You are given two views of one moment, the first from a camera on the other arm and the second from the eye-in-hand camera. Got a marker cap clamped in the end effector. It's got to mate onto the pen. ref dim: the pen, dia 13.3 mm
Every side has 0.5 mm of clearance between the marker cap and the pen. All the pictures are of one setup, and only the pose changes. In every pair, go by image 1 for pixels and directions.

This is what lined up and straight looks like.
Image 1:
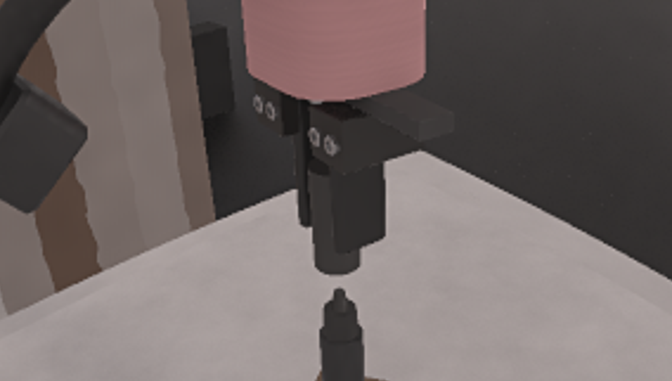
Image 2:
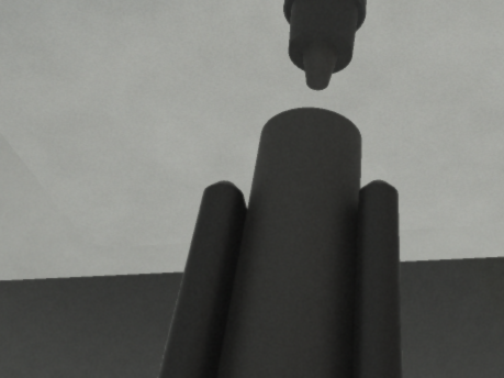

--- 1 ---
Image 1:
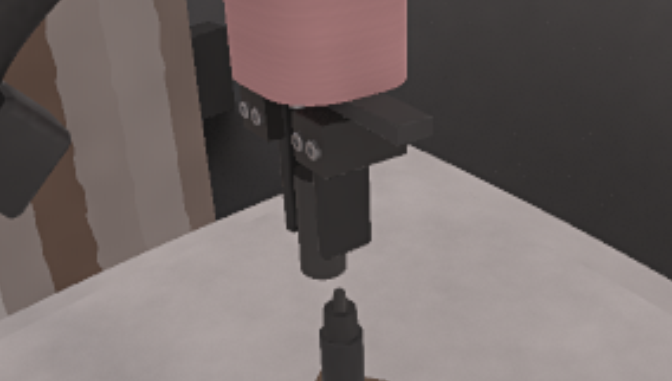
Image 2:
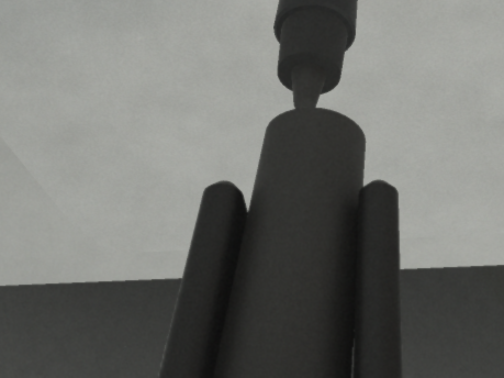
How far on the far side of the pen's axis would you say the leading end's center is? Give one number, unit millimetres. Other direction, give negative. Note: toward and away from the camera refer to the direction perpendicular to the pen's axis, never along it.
+0.7
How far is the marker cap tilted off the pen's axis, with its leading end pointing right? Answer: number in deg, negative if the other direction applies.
-1
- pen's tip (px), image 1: (339, 290)
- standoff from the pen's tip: 10.2 mm
